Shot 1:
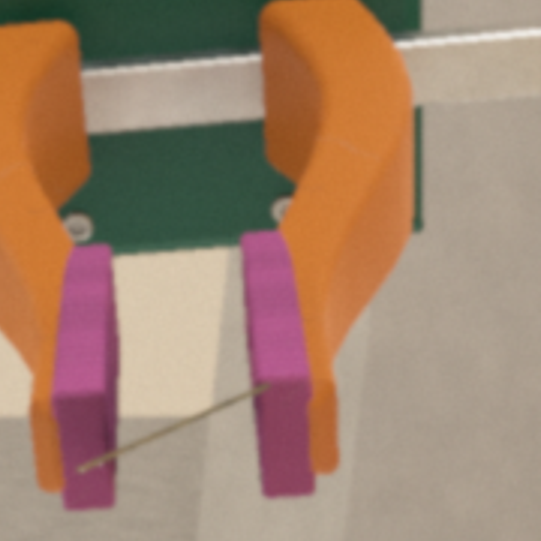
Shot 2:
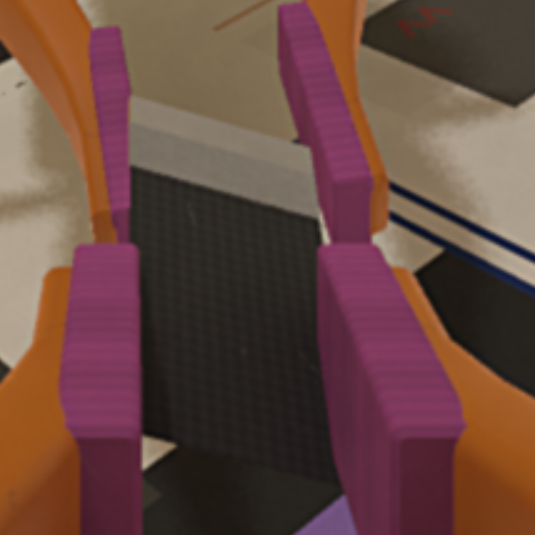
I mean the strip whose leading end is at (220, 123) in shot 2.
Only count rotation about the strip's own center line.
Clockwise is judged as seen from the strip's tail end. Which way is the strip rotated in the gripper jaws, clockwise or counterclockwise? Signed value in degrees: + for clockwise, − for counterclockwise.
20

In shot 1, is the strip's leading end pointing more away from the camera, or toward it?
toward
